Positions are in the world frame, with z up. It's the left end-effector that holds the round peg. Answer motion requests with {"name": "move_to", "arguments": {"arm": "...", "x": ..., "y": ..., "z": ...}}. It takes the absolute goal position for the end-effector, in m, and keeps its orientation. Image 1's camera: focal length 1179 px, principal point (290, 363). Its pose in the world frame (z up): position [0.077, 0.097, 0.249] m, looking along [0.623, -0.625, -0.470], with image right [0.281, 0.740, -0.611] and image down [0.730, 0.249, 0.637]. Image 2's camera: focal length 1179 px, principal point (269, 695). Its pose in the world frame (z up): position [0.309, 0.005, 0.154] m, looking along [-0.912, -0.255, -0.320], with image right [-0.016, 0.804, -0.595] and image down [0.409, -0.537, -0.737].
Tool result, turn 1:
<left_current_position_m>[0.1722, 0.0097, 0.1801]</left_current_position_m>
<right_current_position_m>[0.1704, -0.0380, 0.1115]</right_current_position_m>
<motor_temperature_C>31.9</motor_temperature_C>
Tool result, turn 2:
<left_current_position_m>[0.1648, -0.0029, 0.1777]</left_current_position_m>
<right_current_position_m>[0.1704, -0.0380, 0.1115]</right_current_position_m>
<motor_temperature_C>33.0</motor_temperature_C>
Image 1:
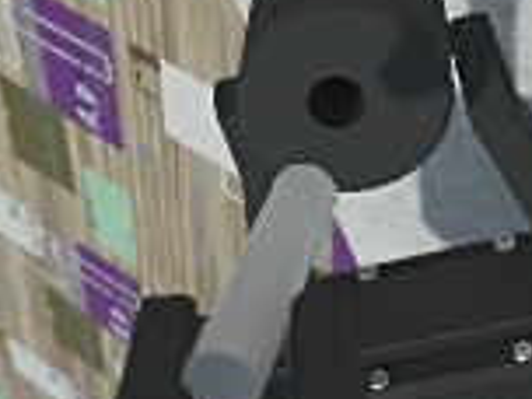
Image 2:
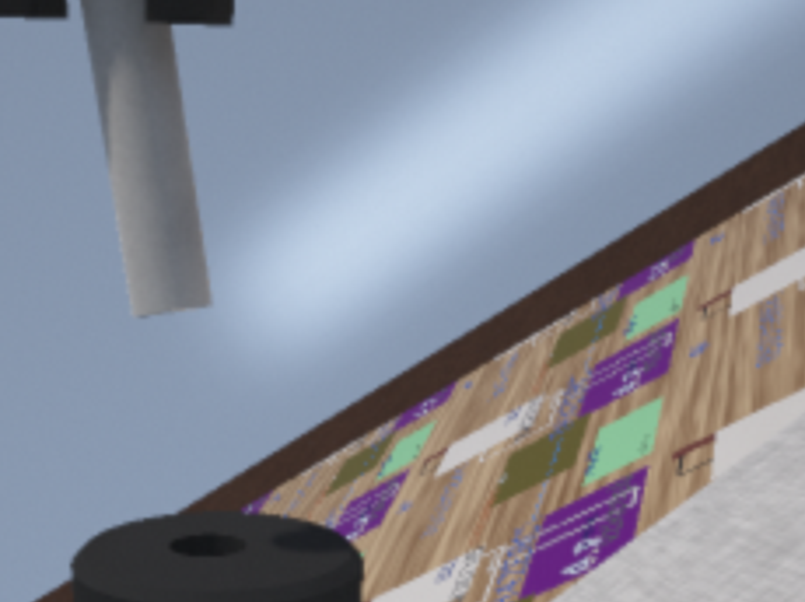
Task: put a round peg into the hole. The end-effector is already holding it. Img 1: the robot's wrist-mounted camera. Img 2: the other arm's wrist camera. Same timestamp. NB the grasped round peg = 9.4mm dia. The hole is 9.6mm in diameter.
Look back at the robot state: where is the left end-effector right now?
[0.1648, -0.0029, 0.1777]
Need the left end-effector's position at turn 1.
[0.1722, 0.0097, 0.1801]
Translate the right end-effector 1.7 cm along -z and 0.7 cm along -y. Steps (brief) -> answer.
Now at [0.1704, -0.0380, 0.1115]
Move by [0.0000, -0.0070, -0.0170]
x: 0.1704 + 0.0000 = 0.1704
y: -0.0380 - 0.0070 = -0.0450
z: 0.1115 - 0.0170 = 0.0945
Answer: {"name": "move_to", "arguments": {"arm": "right", "x": 0.1704, "y": -0.0450, "z": 0.0945}}
